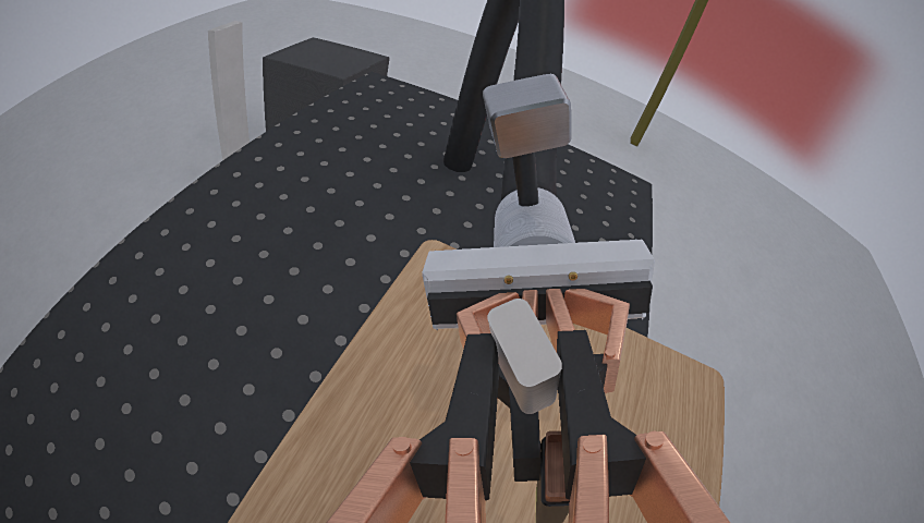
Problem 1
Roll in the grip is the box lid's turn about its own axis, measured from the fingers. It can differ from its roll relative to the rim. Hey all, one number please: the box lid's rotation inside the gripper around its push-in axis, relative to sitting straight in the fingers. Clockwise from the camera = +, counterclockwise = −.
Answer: -25°

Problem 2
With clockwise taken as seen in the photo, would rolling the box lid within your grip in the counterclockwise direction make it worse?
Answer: Yes

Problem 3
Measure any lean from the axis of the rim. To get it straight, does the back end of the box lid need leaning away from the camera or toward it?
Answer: Away from the camera

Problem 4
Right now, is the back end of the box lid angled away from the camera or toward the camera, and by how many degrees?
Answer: Toward the camera, 9 degrees

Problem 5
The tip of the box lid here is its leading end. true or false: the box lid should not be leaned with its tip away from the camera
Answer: true

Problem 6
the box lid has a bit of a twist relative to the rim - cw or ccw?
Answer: ccw

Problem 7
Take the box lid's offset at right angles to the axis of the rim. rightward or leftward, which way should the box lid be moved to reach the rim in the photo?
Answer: rightward

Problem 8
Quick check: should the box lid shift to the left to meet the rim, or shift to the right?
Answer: It should shift to the right.

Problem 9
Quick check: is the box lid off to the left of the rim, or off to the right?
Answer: It's off to the left.

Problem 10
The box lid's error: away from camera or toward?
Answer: Away from the camera.

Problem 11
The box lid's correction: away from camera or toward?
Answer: Toward the camera.
